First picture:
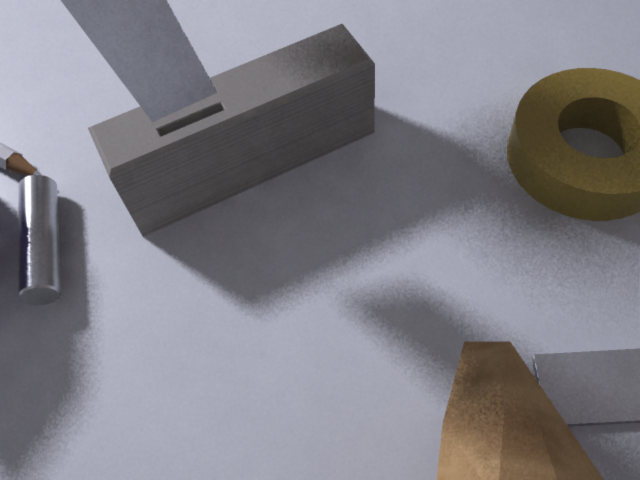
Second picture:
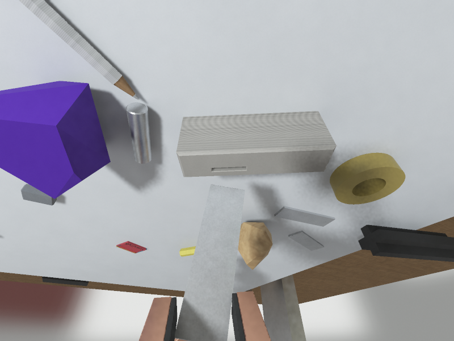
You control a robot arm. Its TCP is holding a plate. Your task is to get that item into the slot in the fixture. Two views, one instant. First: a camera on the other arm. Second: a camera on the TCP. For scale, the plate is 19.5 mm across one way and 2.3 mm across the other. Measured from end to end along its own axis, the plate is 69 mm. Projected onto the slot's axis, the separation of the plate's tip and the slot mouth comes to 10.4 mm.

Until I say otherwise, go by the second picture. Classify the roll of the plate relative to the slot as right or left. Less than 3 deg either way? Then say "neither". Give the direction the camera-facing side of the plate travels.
Right

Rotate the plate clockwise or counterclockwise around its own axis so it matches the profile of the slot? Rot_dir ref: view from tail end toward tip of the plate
Counterclockwise
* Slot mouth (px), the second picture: x=229, y=169
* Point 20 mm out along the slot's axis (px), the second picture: x=230, y=198

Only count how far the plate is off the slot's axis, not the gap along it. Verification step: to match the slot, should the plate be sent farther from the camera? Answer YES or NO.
NO

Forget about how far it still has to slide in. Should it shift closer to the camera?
Yes

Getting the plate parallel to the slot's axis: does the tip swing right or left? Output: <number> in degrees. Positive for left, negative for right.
10

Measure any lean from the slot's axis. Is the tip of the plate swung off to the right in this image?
Yes.
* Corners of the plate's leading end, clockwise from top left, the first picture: x=150, y=116, x=214, y=87, x=217, y=93, x=152, y=122
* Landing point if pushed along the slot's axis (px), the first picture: x=192, y=129
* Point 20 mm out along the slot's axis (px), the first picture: x=173, y=68
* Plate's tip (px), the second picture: x=227, y=188
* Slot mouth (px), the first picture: x=191, y=118

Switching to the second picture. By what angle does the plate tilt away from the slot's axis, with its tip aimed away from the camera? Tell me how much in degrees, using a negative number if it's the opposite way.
-3

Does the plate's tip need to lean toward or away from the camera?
It needs to lean away from the camera.
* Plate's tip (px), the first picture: x=183, y=104
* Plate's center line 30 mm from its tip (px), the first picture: x=135, y=30
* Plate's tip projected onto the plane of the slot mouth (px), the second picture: x=227, y=173
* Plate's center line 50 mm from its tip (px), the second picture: x=210, y=286
